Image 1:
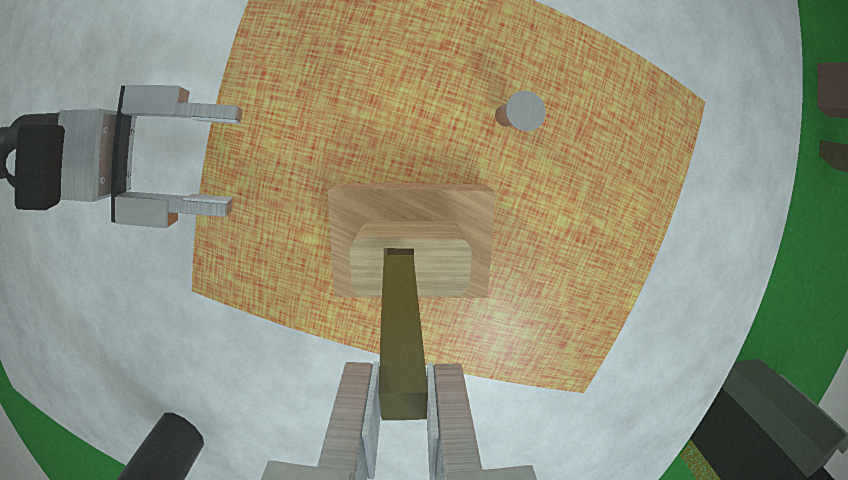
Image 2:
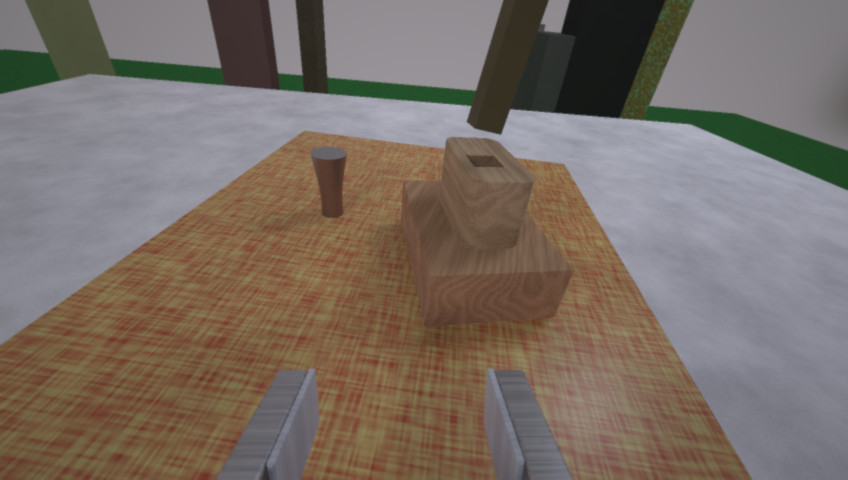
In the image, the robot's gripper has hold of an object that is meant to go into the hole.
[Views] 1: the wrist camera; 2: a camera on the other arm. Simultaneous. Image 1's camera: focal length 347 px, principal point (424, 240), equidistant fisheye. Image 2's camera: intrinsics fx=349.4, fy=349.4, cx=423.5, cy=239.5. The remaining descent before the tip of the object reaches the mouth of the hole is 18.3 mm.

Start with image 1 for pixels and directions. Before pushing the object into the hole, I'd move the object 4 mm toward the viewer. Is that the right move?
Not yet. That move goes the wrong way. Swing the object's back end 4 degrees to the left and 9 degrees toward the viewer, pivoting on its tip. Shift the object 4 mm away from the viewer. Then push it straight in.
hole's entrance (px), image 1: (398, 262)
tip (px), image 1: (398, 267)
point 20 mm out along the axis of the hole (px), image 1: (397, 275)
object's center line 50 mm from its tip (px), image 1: (400, 330)
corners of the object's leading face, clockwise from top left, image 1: (383, 255), (413, 254), (413, 279), (384, 280)
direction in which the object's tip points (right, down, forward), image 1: [-0.08, -0.44, 0.89]
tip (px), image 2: (483, 128)
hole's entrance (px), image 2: (484, 161)
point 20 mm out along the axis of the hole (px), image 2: (491, 125)
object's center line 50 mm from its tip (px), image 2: (517, 23)
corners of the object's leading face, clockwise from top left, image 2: (466, 121), (491, 127), (501, 134), (474, 128)
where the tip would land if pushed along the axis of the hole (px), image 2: (477, 160)
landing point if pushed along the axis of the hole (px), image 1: (400, 256)

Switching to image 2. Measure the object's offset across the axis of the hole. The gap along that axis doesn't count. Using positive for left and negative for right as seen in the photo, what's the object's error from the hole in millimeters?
+4 mm

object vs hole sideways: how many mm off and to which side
4 mm, left
